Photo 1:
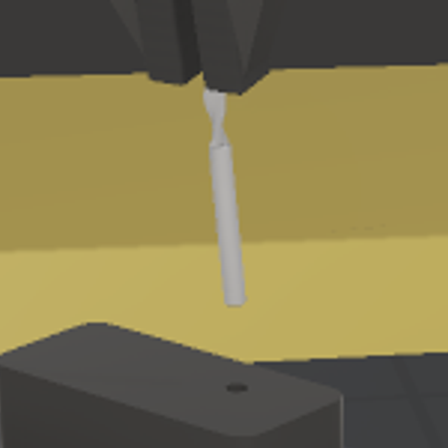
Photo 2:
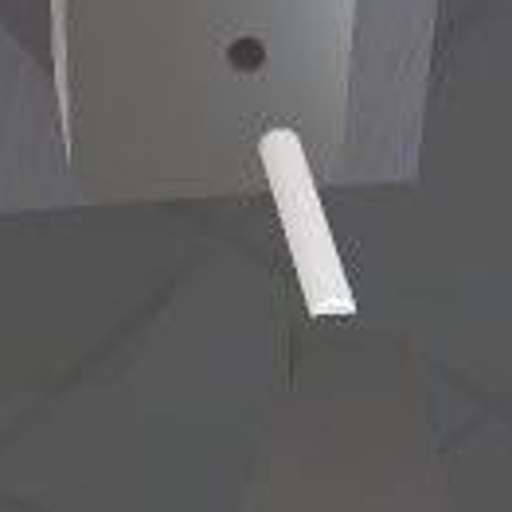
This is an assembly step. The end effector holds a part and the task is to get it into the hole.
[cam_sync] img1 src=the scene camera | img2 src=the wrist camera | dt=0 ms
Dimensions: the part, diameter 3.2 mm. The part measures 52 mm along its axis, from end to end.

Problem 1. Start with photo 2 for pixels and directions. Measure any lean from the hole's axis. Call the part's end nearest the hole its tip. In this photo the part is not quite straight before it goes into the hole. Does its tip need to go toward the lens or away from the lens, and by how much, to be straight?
Toward the lens, 5°
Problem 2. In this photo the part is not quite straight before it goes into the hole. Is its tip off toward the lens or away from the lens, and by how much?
Away from the lens, 5°
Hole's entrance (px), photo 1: (236, 388)
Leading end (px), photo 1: (235, 304)
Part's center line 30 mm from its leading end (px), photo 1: (214, 97)
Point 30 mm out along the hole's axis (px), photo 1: (230, 188)
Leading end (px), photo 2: (278, 143)
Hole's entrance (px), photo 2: (246, 55)
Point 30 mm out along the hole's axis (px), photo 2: (315, 284)
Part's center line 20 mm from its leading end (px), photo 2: (326, 290)
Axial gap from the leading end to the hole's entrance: 1.28 cm
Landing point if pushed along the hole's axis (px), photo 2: (251, 54)
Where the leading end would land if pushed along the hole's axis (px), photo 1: (238, 387)
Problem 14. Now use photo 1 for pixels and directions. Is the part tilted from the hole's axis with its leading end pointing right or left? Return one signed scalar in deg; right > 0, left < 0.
4
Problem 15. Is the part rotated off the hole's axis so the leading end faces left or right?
Right
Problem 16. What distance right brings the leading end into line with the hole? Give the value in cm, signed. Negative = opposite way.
-0.03
